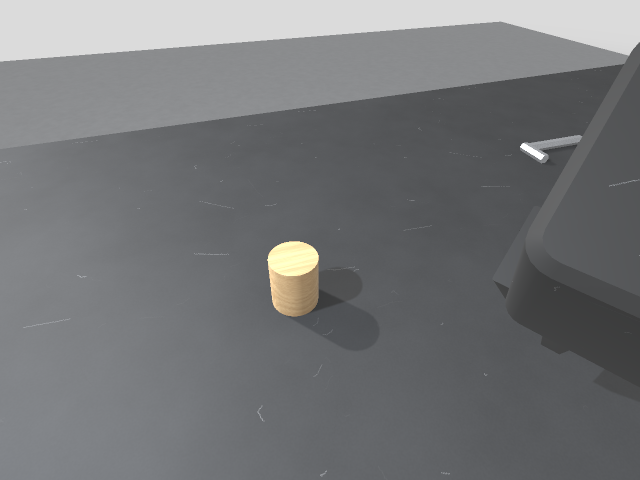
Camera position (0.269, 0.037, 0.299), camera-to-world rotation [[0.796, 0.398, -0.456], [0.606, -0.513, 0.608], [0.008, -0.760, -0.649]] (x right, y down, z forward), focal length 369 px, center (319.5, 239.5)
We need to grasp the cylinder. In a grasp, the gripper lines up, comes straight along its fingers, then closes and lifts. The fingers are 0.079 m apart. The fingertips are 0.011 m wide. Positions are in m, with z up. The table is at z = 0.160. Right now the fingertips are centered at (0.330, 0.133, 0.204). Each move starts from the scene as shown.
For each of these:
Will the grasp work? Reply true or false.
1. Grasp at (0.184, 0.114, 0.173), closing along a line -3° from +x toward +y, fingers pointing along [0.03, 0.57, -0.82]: false
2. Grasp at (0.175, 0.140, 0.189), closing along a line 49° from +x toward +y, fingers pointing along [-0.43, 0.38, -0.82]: false
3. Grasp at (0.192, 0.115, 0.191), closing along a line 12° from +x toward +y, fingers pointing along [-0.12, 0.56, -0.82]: false
